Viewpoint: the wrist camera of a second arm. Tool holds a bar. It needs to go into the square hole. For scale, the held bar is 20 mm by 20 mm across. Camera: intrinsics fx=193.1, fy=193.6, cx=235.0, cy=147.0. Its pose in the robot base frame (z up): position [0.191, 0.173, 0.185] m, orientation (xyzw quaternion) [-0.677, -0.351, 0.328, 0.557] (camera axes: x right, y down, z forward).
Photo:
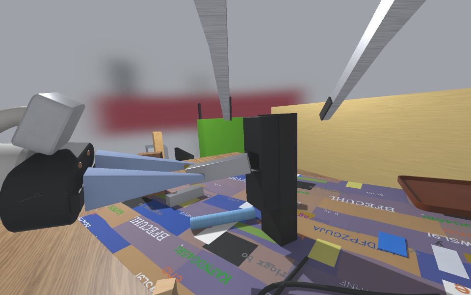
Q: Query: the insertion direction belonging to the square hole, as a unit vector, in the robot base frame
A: [0.09, 1.00, 0.00]
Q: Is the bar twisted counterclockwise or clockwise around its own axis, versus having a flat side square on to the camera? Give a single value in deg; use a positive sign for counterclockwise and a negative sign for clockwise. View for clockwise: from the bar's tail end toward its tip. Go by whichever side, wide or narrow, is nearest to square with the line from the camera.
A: -14
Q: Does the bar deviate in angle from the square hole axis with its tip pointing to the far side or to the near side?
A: near side
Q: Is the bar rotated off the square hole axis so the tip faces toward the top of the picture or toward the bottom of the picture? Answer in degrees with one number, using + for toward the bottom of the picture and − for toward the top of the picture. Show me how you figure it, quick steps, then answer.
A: Tip at (249, 162)
50 mm back along its center line: (207, 171)
If it were straight, that would be at (207, 170)
The difference has a component of 1.1 px toward the bottom of the picture
At about 0.91 px/mm, that's 1.1 / 0.91 = 1.2 mm
Its tail end leans asin(1.2 / 50) = 1° that way, so its tip points toward the top of the picture
Answer: -1
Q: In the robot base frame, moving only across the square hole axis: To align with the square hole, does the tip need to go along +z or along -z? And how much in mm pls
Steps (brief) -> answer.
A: Move toward the bottom of the picture ≈ 0.0 mm, along [0.28, -0.03, -0.96]
Move to the far side ≈ 2.3 mm, along [-0.96, 0.09, -0.28]
z: 0.0 × -0.96 + 2.3 × -0.28 = -0.6 mm
Answer: -z, 0.6 mm
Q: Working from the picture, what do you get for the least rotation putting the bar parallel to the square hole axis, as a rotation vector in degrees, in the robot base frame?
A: [-11, 1, 33]
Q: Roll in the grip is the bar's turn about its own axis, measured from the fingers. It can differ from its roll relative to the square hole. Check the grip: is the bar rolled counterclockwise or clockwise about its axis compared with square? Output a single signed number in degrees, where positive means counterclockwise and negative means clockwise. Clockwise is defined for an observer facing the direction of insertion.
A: 16
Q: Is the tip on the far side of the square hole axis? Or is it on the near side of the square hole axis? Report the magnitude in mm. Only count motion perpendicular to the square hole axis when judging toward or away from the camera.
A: Unclear from this view: probably between 8.0 mm to the near side and 2.0 mm to the far side. I'd look again from closer, or from another side.
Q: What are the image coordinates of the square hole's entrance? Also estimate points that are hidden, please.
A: (253, 161)
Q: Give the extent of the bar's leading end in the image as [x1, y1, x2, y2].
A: [246, 152, 251, 173]
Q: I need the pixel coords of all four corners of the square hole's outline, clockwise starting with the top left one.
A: (248, 151), (257, 154), (258, 172), (249, 168)
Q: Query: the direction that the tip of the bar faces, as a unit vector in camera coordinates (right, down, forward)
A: [0.97, -0.21, -0.14]
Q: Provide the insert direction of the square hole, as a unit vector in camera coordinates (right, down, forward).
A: [0.89, -0.12, 0.45]
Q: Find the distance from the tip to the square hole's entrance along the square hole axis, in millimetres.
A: 7.1 mm
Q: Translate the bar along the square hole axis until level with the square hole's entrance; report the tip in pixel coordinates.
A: (254, 161)
